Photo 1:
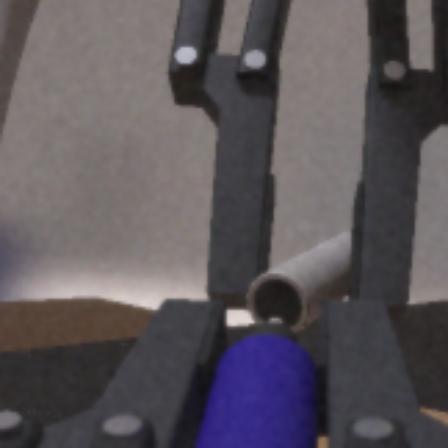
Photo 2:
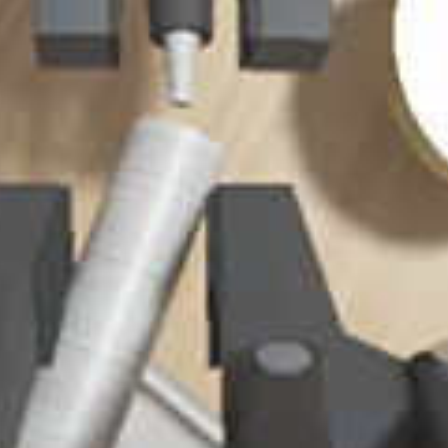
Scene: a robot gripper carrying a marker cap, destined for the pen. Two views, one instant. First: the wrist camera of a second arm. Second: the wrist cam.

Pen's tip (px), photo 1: (275, 324)
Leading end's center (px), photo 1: (277, 305)
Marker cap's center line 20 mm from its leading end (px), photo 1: (316, 280)
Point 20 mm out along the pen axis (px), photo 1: (280, 287)
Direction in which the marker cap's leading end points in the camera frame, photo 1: [-0.36, 0.21, -0.91]
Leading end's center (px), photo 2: (181, 136)
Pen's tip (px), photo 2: (181, 104)
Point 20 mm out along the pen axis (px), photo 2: (182, 253)
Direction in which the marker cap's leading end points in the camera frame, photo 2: [0.35, -0.90, 0.27]
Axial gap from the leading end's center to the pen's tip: 5.1 mm
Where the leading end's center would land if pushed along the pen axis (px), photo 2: (181, 99)
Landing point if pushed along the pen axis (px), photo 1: (275, 315)

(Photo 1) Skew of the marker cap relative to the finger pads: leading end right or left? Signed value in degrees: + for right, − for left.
-21.1

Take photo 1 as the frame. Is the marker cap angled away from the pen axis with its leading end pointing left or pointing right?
Left

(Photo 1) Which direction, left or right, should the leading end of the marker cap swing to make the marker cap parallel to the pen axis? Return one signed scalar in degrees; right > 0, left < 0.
+21.5

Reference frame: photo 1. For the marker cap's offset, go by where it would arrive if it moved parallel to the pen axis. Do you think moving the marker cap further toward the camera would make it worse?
Yes

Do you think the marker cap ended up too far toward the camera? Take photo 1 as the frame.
Yes

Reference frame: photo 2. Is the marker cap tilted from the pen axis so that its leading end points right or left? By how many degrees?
Right, 21.3°

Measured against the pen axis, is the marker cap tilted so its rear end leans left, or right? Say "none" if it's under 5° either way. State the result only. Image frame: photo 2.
Left

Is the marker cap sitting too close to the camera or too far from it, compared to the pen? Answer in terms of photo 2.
Too close
